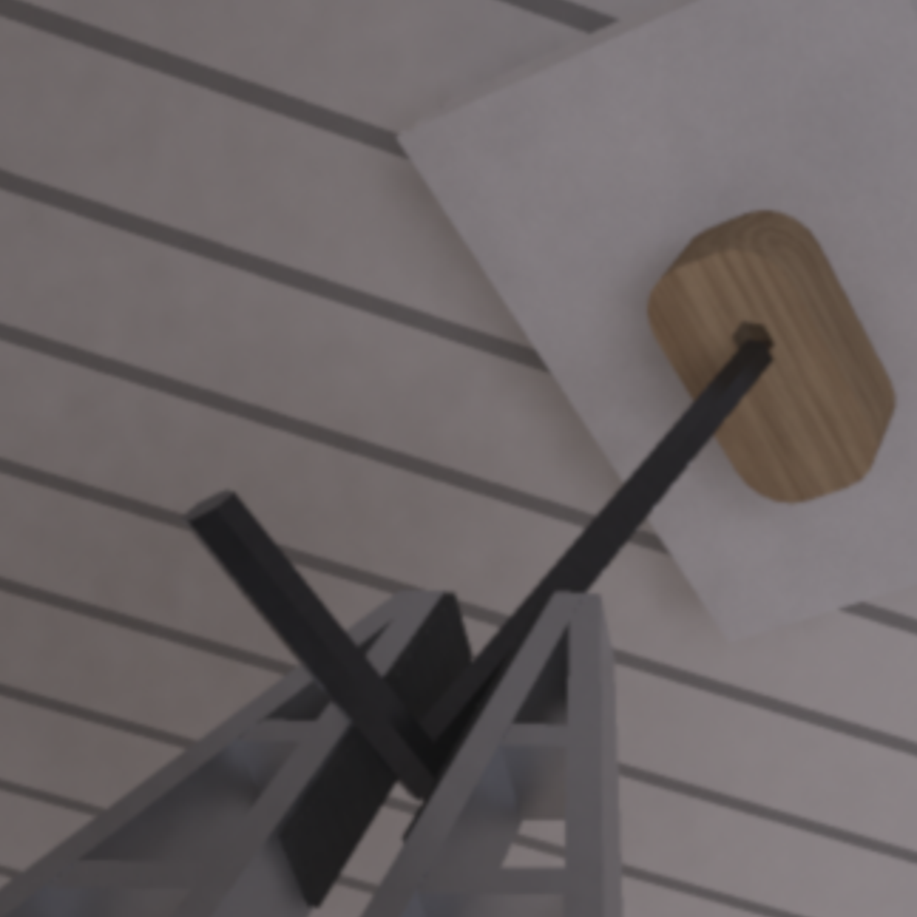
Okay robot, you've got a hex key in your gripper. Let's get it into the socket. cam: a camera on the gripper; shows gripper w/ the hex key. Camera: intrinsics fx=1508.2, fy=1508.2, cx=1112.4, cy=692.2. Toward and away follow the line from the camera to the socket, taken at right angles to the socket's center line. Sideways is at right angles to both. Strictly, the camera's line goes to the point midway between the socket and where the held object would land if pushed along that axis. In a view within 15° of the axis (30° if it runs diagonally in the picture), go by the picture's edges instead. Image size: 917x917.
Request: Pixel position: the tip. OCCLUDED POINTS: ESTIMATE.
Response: (757, 354)
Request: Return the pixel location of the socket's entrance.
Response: (753, 340)
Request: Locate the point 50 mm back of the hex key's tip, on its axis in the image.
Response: (568, 581)
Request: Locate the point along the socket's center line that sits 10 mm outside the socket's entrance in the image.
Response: (731, 375)
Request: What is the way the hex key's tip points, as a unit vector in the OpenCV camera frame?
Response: [0.20, -0.63, 0.75]
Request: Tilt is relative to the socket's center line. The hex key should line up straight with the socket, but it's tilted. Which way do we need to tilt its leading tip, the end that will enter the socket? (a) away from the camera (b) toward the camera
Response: a
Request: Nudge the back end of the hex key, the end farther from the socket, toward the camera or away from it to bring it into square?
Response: Toward the camera
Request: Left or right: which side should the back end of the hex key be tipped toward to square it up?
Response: Right
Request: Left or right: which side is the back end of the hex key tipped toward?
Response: Left
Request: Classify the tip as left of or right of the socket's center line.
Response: Right
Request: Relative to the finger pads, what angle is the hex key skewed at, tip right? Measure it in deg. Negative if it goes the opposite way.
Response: 11.4
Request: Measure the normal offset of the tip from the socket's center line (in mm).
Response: 1.4 mm
